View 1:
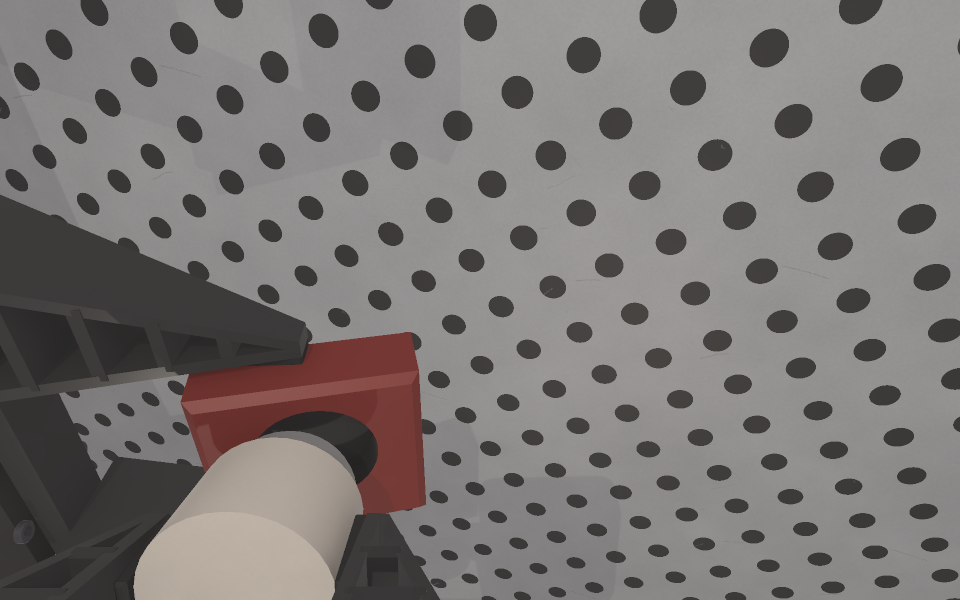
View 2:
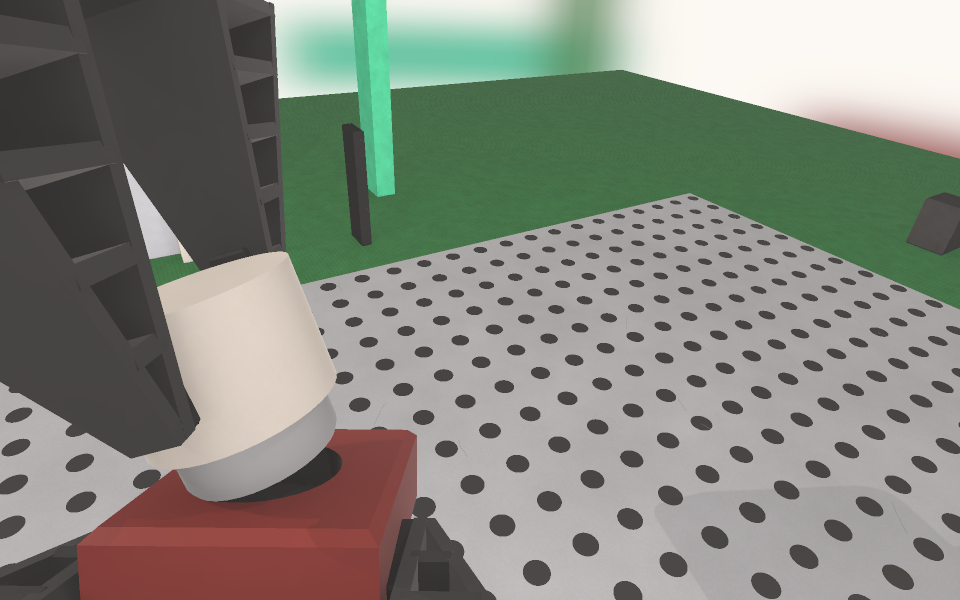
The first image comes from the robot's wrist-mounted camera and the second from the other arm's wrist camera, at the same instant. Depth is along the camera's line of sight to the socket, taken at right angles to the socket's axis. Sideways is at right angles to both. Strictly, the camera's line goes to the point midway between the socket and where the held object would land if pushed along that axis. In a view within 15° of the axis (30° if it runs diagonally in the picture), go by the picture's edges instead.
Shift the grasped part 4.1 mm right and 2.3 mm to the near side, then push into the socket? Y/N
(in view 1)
No. Swing the grasped part's rear end 14.6 degrees right and 14.9 degrees to the far side, pivoting on its leading end. Then make that move, and slide it straight in.
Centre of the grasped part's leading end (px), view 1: [295, 484]
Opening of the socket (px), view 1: [316, 457]
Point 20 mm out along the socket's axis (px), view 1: [315, 537]
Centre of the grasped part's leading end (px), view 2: [266, 451]
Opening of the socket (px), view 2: [267, 468]
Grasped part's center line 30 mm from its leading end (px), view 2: [191, 294]
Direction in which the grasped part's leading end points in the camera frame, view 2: [0.27, 0.91, 0.31]
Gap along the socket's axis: 5.0 mm
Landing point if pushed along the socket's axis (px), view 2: [267, 479]
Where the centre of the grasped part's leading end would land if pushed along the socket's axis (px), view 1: [296, 465]
